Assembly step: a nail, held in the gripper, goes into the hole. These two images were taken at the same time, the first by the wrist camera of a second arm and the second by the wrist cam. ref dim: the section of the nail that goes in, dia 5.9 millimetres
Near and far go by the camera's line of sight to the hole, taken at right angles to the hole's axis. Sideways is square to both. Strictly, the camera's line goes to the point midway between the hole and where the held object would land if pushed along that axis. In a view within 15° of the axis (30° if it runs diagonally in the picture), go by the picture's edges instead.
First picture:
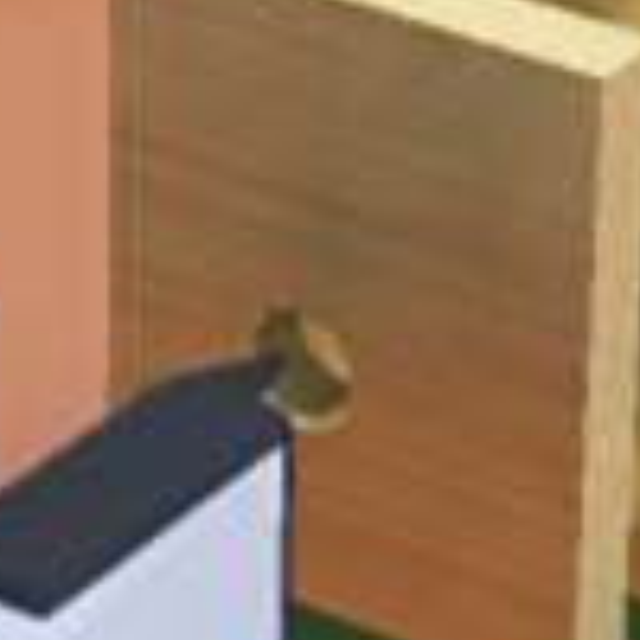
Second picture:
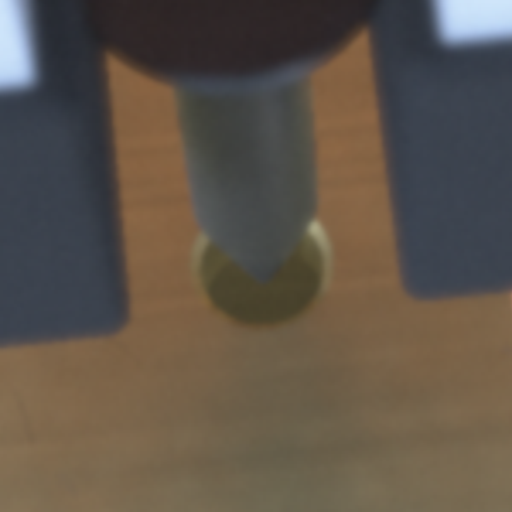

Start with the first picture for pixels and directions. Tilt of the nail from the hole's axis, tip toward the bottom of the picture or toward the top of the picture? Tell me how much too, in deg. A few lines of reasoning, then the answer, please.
Tip at (278, 359)
10 mm back along its center line: (169, 438)
If it were straight, that would be at (169, 438)
The difference has a component of 0.0 px toward the top of the picture
At about 19.44 px/mm, that's 0.0 / 19.44 = 0.0 mm
Its tail end leans asin(0.0 / 10) = 0° that way
Answer: 0°
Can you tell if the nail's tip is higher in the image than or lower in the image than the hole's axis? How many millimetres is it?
0.9 mm higher
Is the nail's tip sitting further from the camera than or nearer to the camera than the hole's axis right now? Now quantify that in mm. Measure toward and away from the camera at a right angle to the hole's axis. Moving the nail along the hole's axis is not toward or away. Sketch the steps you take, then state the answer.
The first picture: tip at (278, 359), hole at (296, 368)
The second picture: tip at (263, 274), hole at (261, 264)
Let g be the gap along the axis, d the offset away from the first picture's camera, and s the offset downward in the first picture
s ≈ -0.9 mm
In the first picture it looks 0.5 mm out along the axis: 0.69 g + 0.72 d = 0.5
In the second picture it looks 0.0 mm across the axis (right is positive): 0.68 d - 0.73 s = 0.0
Solving: g = 1.7 mm, d = -1.0 mm
Answer: 1.0 mm nearer
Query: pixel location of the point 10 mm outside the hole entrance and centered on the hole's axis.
(189, 447)
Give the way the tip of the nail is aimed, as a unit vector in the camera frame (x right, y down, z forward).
[0.60, -0.33, 0.73]
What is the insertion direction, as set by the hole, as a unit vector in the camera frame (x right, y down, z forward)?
[0.60, -0.33, 0.73]
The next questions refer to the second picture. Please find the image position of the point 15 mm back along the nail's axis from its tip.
(248, 140)
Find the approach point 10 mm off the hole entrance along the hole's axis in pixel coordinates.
(252, 178)
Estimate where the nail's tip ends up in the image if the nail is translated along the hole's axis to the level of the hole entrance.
(265, 288)
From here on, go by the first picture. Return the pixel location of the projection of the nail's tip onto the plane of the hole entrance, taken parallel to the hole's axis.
(296, 346)
